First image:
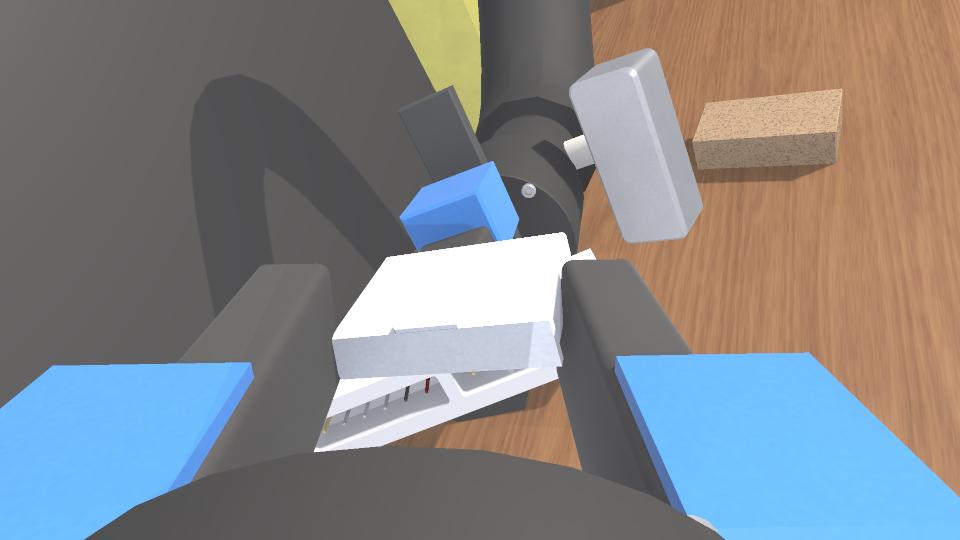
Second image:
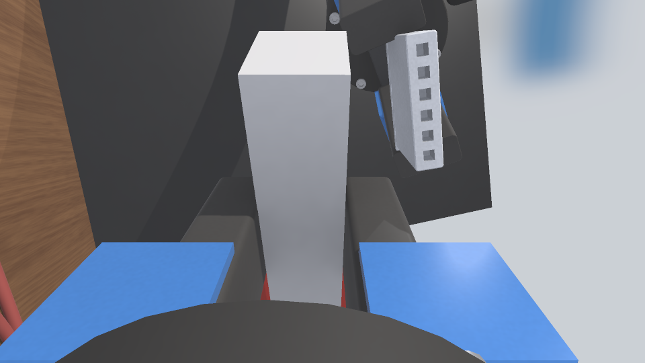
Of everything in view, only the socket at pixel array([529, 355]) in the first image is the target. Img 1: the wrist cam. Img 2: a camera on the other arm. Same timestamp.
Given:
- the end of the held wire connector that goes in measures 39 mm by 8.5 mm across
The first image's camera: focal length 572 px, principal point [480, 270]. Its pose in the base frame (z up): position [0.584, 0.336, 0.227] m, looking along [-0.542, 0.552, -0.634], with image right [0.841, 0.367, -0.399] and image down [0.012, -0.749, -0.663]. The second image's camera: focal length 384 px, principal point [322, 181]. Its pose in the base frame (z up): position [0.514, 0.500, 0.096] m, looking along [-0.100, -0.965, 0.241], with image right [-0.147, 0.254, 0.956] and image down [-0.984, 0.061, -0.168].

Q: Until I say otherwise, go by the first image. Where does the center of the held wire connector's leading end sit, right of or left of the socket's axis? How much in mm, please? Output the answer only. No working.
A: Left, 9.0 mm
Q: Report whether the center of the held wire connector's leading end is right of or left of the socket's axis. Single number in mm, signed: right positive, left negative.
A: -9.0
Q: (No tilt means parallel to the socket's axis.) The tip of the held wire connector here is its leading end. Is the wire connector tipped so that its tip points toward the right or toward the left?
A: Its tip points toward the right.
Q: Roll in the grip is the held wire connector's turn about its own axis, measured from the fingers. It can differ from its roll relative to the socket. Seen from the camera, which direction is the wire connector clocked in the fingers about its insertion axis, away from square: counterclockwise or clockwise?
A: counterclockwise
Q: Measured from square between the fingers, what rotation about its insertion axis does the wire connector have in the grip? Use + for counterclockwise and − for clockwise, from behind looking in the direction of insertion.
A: 16°
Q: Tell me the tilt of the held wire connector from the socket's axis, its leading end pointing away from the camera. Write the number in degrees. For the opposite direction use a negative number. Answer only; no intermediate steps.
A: -8
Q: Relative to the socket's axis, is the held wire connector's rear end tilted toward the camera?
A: No
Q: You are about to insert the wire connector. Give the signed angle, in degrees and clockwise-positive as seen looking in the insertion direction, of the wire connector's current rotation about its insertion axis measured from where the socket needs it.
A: +9°
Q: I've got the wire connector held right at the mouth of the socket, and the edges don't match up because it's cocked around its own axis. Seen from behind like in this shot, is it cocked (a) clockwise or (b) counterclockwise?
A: a
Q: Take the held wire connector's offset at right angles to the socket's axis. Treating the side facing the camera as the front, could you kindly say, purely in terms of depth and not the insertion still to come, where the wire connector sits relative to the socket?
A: In front of it
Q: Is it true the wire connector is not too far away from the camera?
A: Yes
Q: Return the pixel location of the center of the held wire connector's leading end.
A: [476, 262]
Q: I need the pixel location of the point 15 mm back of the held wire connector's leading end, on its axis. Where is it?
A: [456, 305]
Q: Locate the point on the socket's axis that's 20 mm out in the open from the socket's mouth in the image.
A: [538, 405]
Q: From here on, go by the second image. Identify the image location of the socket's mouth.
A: [306, 128]
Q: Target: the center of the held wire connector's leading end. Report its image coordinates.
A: [425, 105]
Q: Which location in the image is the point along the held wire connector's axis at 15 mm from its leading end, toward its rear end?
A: [412, 97]
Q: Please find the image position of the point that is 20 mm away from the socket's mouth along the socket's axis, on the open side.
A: [310, 95]
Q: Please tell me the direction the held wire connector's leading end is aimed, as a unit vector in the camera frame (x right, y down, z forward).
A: [0.03, 0.35, -0.94]
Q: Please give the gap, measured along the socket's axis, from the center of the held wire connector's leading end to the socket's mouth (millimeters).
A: 13.0 mm
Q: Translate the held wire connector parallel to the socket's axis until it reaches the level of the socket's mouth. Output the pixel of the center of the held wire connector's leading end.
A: [435, 128]
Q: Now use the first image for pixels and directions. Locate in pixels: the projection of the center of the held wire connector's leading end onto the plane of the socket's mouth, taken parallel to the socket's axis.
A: [475, 240]
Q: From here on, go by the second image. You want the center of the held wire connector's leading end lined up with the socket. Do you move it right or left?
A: Left
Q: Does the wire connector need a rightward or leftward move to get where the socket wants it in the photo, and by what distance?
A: Leftward, 32.5 mm
